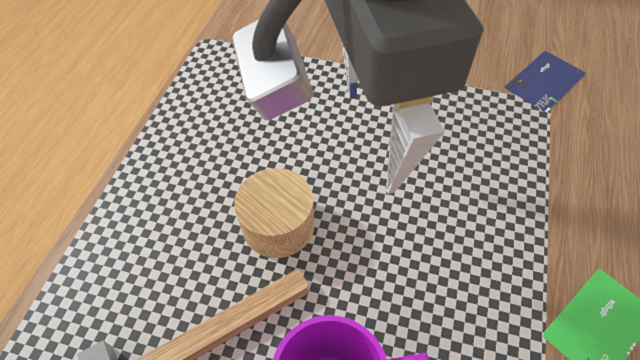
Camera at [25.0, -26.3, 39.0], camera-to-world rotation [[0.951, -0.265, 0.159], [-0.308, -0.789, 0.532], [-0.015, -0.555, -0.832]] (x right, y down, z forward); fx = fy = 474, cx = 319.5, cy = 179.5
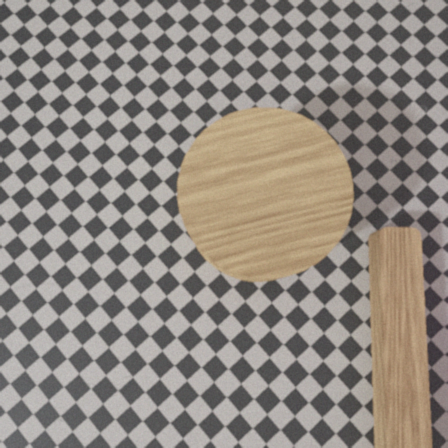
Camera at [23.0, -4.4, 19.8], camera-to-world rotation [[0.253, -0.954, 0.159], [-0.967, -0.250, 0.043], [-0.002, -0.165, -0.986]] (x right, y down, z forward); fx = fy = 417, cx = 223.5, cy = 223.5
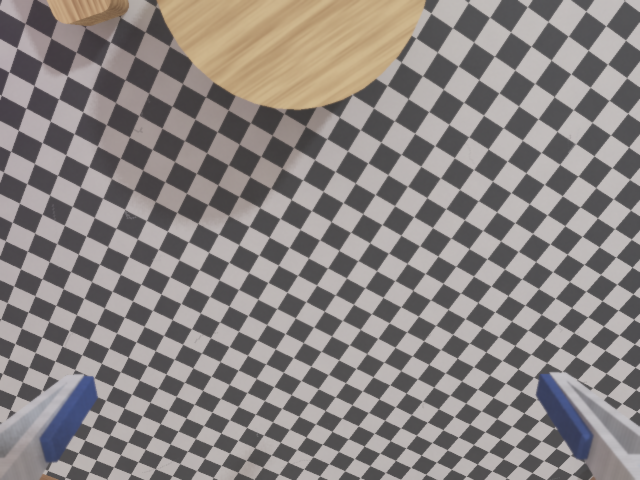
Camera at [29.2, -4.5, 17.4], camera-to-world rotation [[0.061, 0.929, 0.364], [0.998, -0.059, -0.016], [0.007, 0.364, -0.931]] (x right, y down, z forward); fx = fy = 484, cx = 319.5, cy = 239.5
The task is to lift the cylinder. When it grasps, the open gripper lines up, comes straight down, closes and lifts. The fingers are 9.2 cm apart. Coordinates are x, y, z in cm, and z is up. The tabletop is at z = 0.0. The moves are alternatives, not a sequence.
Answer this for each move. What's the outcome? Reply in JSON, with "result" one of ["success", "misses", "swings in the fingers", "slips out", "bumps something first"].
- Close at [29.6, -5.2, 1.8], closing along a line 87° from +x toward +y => {"result": "slips out"}
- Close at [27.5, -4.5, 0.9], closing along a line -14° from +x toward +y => {"result": "success"}
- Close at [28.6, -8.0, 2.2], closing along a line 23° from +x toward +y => {"result": "slips out"}
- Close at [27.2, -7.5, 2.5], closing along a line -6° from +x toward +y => {"result": "slips out"}
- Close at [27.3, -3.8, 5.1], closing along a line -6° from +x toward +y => {"result": "misses"}
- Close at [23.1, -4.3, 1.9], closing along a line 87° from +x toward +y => {"result": "misses"}
